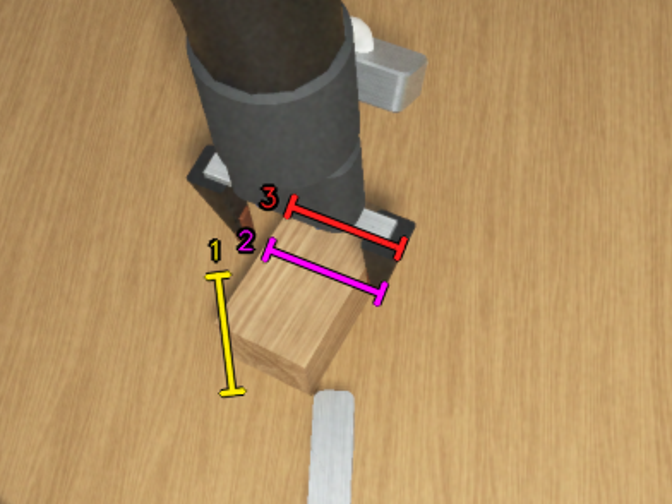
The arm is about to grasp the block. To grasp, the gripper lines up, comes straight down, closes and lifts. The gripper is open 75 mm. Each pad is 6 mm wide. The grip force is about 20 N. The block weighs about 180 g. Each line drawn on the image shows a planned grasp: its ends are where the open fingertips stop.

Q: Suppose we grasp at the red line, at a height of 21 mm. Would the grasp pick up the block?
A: Yes.
